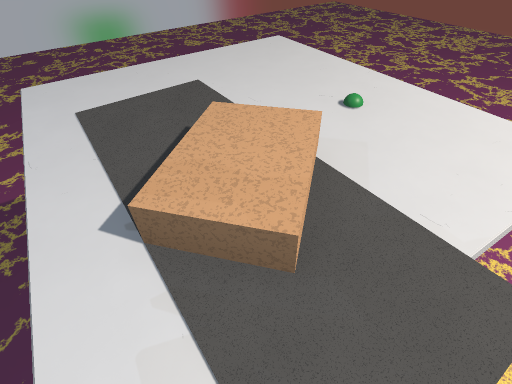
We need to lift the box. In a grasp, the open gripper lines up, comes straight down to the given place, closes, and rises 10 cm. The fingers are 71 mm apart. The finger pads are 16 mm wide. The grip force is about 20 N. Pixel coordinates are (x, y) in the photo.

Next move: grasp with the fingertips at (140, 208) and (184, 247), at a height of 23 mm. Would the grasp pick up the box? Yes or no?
No
